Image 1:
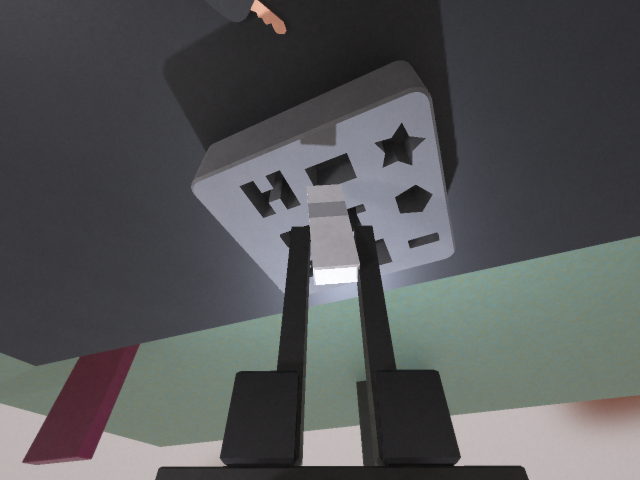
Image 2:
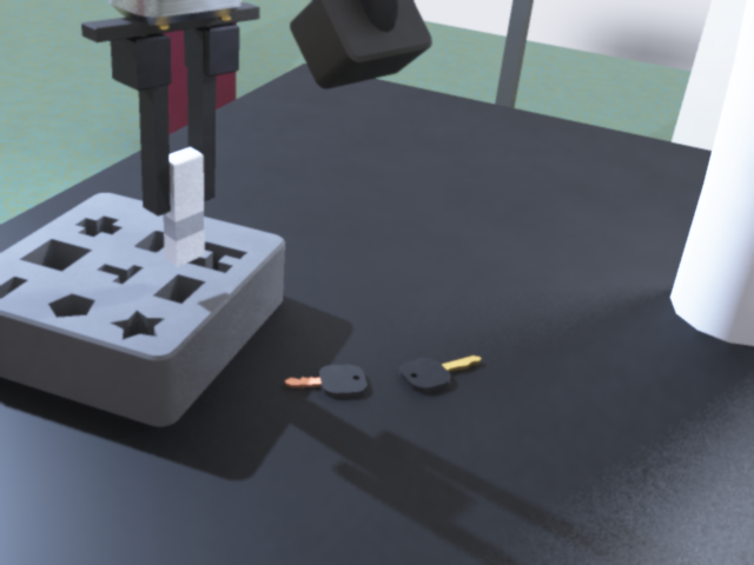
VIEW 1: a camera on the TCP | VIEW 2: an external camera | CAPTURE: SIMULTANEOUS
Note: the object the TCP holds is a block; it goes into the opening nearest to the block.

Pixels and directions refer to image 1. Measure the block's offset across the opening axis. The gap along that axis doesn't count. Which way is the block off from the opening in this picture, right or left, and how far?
Left, 4.4 mm

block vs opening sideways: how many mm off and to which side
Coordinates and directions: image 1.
4.4 mm, left

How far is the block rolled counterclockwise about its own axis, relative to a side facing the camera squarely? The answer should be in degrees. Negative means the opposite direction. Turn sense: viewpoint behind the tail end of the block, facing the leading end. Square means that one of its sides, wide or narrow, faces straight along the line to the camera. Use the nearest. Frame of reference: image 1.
-6

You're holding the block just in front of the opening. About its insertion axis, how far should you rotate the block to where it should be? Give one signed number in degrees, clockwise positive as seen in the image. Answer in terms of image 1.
-22°

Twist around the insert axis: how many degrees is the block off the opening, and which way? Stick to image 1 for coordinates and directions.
22°, clockwise

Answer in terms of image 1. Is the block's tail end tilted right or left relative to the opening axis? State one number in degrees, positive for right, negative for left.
4

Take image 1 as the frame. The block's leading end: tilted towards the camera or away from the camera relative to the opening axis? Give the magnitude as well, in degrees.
away, 5°

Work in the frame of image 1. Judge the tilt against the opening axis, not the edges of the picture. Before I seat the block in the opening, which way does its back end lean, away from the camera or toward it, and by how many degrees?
Toward the camera, by 5 degrees.
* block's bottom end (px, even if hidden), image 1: (323, 192)
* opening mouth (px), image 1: (331, 173)
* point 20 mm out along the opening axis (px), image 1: (332, 194)
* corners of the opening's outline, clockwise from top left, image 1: (304, 169), (346, 152), (357, 177), (316, 192)
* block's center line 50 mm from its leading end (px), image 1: (333, 257)
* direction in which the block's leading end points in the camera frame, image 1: [-0.08, -0.66, 0.74]
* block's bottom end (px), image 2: (184, 257)
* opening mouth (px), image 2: (179, 288)
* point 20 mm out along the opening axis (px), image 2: (178, 255)
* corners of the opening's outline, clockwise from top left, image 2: (152, 295), (177, 274), (205, 281), (181, 304)
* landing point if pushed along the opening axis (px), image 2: (185, 285)
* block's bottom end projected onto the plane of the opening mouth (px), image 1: (323, 174)

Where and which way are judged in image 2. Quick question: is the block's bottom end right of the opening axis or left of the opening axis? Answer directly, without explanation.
right

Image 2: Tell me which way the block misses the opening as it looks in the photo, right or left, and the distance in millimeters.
Right, 3.1 millimeters
